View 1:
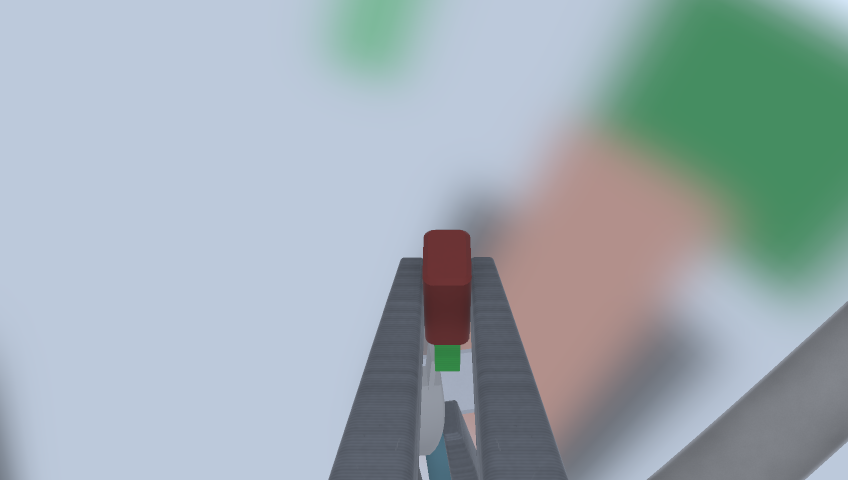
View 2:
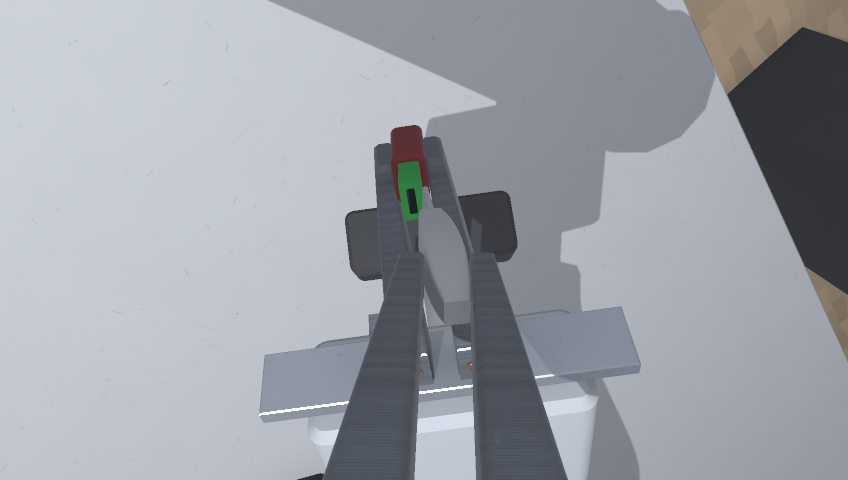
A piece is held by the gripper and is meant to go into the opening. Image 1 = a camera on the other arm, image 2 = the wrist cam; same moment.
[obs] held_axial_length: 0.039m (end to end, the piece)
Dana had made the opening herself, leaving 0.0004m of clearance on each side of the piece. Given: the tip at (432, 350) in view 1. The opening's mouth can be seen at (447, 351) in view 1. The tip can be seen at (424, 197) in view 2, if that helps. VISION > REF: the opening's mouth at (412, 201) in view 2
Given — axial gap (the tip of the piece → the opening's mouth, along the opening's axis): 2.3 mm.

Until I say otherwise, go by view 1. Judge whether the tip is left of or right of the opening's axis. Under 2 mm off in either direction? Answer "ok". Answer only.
left
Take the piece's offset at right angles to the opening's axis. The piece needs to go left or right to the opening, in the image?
Right
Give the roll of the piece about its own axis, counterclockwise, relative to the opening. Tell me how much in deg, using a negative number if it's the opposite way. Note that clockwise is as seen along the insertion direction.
-7
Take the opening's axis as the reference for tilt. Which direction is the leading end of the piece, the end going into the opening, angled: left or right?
right
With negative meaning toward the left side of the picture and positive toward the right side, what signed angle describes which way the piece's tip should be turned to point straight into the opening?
-5°
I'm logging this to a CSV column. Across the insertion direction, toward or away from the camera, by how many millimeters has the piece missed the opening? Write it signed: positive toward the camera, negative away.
-1.7
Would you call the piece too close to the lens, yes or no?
No
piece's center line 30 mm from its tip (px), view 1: (423, 427)
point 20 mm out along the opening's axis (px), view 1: (447, 405)
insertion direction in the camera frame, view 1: [-0.03, -0.68, -0.73]
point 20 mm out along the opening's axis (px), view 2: (415, 253)
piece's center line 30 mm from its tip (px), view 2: (448, 281)
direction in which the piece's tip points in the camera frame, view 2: [-0.13, -0.51, 0.85]
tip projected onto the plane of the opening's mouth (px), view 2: (424, 192)
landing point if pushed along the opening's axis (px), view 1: (432, 343)
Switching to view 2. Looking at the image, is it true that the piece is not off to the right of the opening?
No
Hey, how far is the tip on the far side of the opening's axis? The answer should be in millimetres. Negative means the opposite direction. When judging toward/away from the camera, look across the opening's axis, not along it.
-1.9
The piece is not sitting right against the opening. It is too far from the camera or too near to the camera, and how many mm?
Too near to the camera, by 1.9 mm.
